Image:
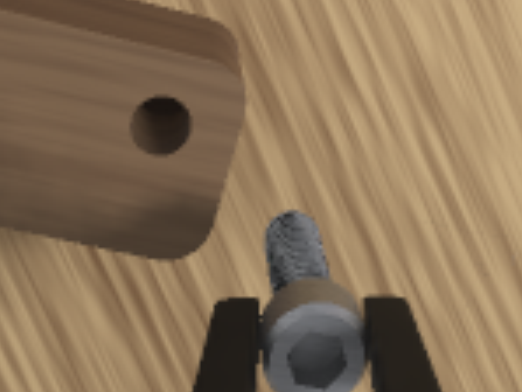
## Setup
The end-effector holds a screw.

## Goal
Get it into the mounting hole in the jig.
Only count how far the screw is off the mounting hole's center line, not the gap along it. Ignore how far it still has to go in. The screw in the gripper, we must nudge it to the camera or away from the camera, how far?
To the camera, 20 mm.
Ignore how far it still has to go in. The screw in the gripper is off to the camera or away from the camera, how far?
Away from the camera, 20 mm.
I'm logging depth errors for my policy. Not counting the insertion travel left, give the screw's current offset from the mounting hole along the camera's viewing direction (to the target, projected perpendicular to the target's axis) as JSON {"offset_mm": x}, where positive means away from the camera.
{"offset_mm": 20}
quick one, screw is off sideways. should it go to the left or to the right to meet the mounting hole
to the left
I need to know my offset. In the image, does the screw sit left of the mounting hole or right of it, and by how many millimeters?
Right of it, 22 mm
